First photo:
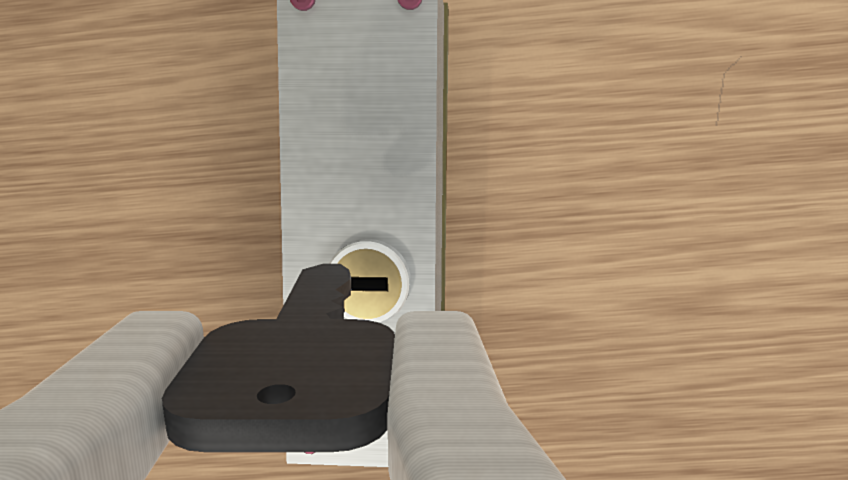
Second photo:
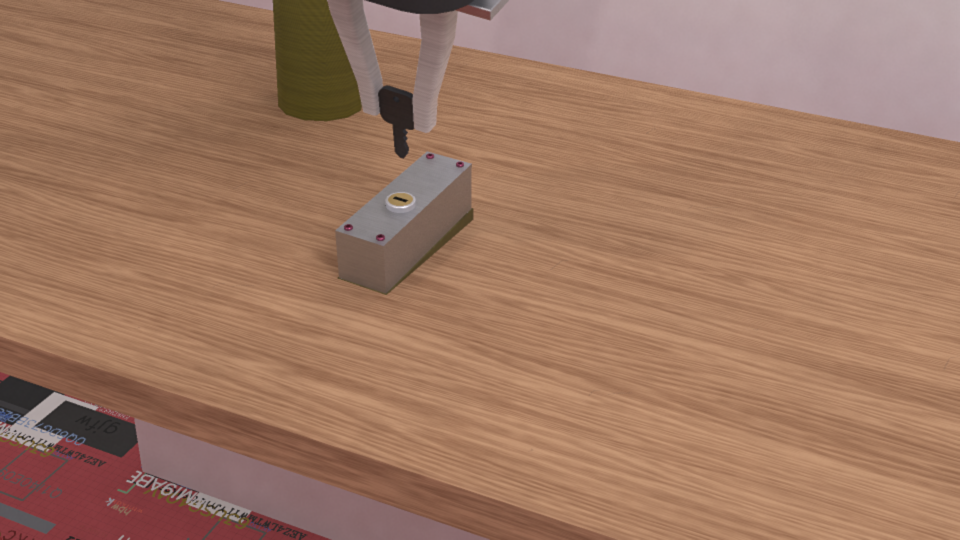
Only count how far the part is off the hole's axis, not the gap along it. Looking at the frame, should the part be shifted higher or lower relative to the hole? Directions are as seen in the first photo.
Lower

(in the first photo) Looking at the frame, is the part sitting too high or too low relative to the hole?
Too high

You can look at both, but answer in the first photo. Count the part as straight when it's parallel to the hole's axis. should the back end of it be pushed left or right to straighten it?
left

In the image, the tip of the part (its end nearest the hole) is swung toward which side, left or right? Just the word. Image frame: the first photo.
left

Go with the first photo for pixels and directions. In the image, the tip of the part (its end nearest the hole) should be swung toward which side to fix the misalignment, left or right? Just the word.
right

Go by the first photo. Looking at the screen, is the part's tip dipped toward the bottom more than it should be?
No

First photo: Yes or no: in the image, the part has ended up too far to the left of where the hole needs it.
Yes

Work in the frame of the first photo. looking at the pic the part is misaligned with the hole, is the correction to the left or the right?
to the right
